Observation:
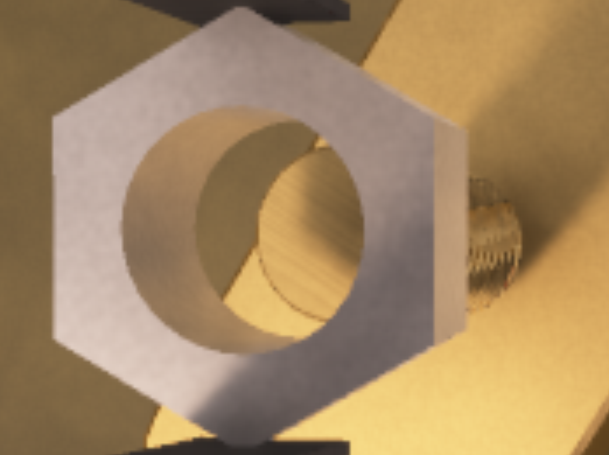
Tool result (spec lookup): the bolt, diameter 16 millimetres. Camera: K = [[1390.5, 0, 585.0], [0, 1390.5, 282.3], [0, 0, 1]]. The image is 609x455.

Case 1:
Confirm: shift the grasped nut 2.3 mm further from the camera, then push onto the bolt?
No. Swing the grasped nut's rear end 8 deg further from the camera, pivoting on its leading end. Then make that move, and guide it straight on.
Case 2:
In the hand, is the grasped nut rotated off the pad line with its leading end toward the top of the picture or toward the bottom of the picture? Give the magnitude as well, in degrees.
up, 3 deg
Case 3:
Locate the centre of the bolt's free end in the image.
[337, 233]
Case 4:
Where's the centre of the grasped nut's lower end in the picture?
[300, 229]
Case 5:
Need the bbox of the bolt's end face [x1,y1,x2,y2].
[258, 149, 417, 318]
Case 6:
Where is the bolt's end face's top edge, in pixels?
[344, 148]
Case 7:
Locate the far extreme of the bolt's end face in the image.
[258, 226]
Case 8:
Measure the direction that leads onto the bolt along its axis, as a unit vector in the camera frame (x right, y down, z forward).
[0.21, 0.00, 0.98]
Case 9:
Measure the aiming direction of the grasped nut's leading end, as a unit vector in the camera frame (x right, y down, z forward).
[0.08, -0.04, 1.00]
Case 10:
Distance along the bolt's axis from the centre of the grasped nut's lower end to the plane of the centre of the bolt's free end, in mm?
12.9 mm
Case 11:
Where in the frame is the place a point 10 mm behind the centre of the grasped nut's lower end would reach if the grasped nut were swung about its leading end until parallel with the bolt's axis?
[240, 223]
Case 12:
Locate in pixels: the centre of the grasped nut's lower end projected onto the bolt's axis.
[271, 227]
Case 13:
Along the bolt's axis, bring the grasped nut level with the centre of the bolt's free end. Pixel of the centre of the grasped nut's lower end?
[363, 235]
